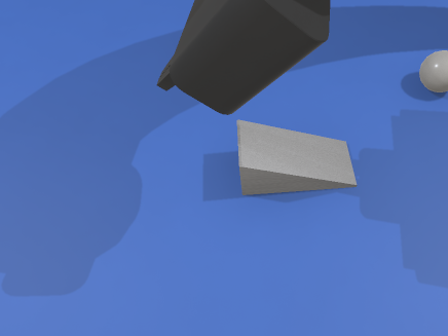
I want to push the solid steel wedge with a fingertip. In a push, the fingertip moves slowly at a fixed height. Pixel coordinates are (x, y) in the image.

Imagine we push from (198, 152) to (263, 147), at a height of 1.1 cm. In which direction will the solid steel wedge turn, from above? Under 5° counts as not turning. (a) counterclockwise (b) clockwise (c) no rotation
b
